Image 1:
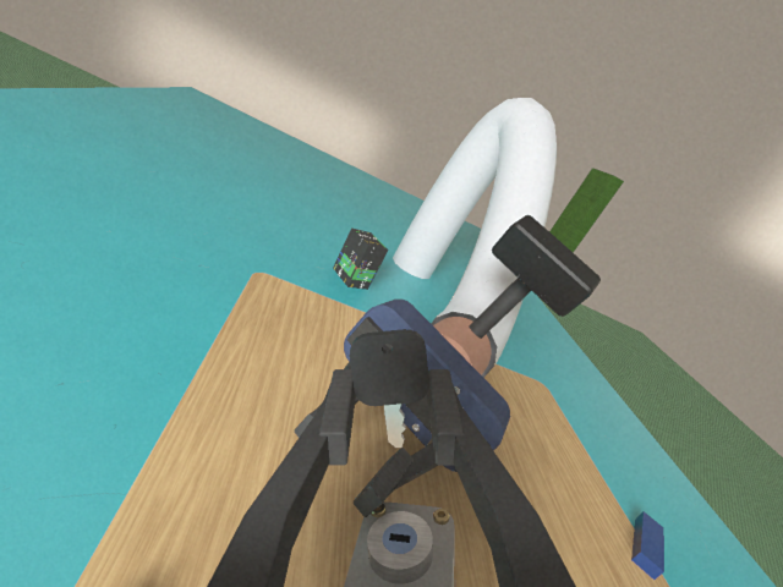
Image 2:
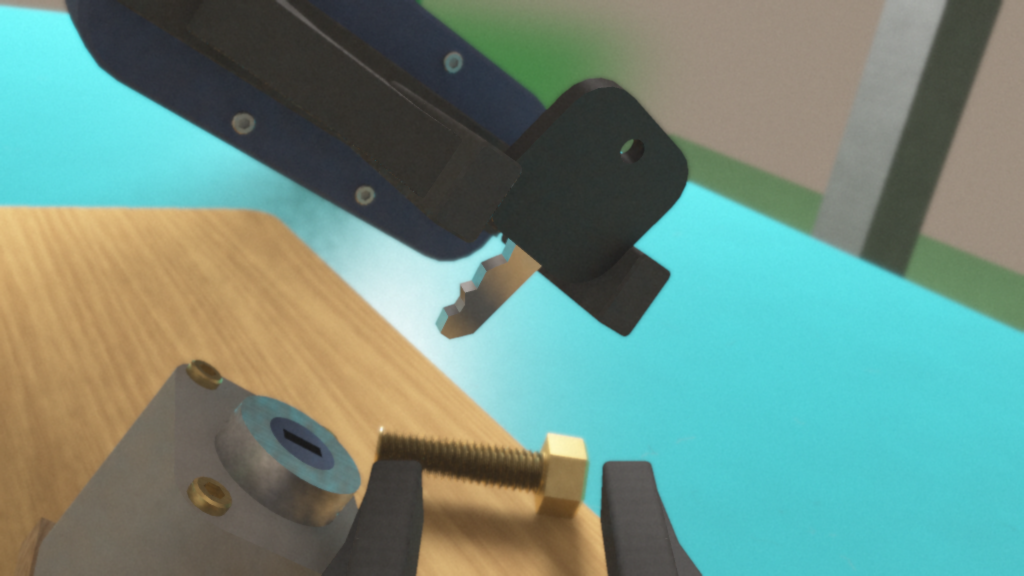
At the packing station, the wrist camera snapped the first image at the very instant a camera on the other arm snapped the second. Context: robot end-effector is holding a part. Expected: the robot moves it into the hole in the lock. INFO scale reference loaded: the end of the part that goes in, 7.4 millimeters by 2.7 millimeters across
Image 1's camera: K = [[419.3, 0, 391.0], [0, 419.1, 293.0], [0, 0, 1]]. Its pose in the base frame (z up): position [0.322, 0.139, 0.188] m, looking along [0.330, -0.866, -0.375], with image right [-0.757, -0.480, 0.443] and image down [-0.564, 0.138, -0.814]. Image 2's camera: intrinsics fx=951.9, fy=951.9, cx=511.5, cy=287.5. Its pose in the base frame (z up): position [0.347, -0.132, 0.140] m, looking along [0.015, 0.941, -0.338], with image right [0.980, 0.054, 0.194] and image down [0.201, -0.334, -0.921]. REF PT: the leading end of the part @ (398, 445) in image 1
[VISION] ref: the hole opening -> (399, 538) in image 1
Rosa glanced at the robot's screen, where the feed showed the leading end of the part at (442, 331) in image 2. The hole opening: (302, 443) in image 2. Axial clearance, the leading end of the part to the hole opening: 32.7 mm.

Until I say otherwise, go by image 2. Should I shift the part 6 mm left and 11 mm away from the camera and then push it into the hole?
No. Swing the part's tail end 6° left and 2° away from the camera, pivoting on its tip. Twist it 10° clockwise, as seen from its tail end. Then make that move, and guide it straight in.
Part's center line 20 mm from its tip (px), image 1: (393, 398)
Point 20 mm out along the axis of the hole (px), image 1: (397, 497)
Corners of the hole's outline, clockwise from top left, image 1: (390, 533), (410, 535), (409, 543), (388, 540)
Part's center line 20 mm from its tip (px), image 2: (531, 242)
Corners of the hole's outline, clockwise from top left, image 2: (282, 428), (320, 448), (322, 458), (284, 438)
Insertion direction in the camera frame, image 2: [-0.63, 0.77, 0.12]
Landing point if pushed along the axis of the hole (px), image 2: (316, 486)
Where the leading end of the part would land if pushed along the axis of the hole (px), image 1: (402, 511)
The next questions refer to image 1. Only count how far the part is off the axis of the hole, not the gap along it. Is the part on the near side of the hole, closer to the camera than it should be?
No
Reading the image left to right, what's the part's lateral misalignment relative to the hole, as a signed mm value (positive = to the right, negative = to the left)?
+1 mm
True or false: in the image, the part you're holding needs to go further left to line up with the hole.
True
